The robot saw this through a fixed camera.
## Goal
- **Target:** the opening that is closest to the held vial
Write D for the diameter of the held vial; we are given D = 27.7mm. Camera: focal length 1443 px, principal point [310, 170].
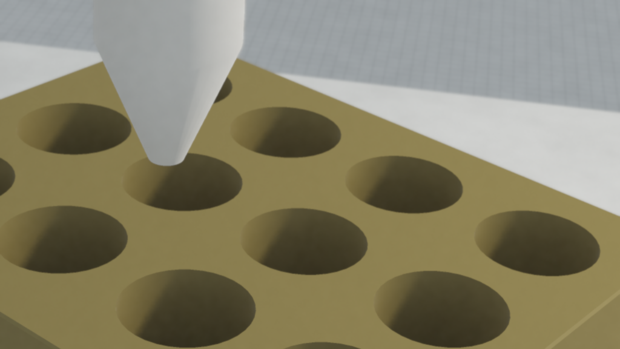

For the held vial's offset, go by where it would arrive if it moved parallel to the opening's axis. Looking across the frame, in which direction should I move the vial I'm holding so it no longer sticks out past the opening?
To the right.
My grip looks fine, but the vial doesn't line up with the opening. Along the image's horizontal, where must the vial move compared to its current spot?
To the right of it.
